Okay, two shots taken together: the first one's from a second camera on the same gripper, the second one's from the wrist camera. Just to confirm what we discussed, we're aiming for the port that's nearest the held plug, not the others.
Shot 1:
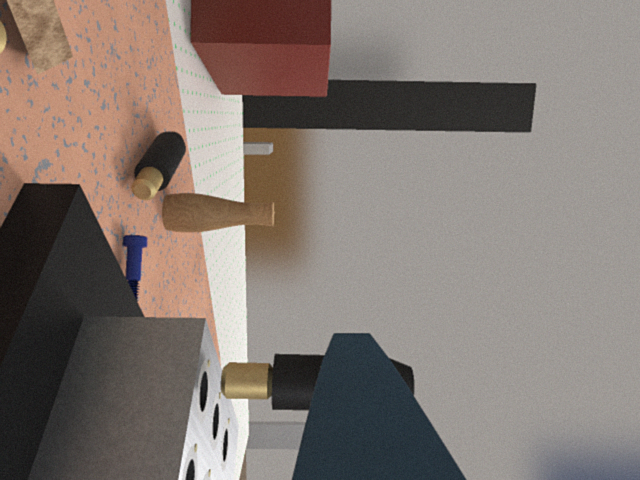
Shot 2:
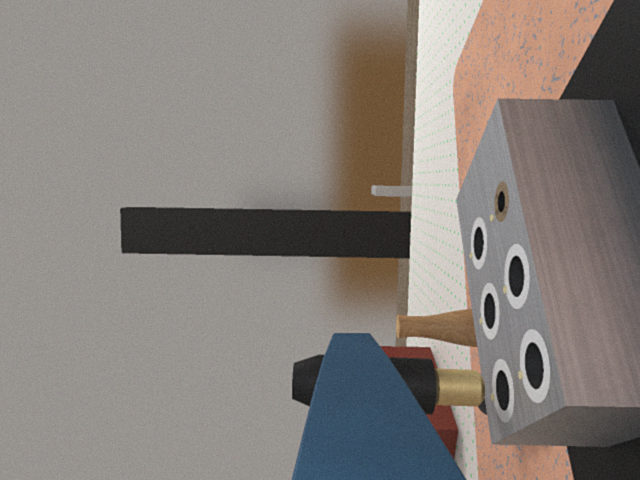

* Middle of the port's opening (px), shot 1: (203,391)
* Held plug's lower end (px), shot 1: (222,380)
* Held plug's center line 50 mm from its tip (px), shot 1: (403,384)
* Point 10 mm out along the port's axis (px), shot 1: (241,391)
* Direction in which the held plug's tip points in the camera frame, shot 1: [-1.00, -0.03, -0.02]
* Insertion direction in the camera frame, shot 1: [-1.00, -0.01, -0.01]
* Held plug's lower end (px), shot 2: (481,388)
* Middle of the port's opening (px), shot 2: (502,390)
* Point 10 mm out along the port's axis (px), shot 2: (465,389)
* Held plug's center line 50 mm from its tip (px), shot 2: (300,381)
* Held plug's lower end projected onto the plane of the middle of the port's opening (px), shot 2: (497,388)
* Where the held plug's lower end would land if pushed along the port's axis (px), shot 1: (206,379)

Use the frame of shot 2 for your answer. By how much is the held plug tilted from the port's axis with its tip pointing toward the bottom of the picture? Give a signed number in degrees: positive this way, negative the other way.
1

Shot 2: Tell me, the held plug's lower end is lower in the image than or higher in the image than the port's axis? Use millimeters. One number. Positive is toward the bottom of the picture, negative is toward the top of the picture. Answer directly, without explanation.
-0.4

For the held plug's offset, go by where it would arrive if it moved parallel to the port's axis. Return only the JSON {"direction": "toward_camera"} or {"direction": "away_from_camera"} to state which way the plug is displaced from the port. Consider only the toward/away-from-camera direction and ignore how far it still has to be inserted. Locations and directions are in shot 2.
{"direction": "away_from_camera"}

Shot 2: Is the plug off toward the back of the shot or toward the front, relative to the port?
Toward the back

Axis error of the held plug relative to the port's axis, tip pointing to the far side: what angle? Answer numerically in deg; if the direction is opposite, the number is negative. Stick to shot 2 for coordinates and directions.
0
